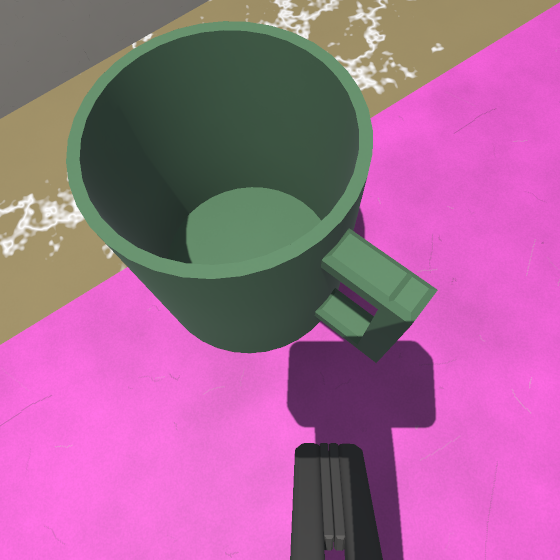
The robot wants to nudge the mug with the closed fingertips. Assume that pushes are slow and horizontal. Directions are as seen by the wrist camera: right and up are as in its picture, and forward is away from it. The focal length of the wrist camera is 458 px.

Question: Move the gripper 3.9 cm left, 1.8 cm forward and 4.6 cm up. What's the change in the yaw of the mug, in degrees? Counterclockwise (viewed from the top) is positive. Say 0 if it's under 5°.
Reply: -16

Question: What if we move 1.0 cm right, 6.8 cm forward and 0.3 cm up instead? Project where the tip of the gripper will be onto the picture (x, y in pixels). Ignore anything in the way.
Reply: (334, 377)

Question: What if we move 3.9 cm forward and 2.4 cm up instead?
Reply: (315, 333)

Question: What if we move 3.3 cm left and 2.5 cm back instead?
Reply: (174, 495)

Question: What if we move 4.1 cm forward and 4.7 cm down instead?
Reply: (315, 544)

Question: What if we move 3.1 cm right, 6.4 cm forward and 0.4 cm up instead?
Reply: (391, 378)

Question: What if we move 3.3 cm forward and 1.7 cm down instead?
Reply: (317, 462)
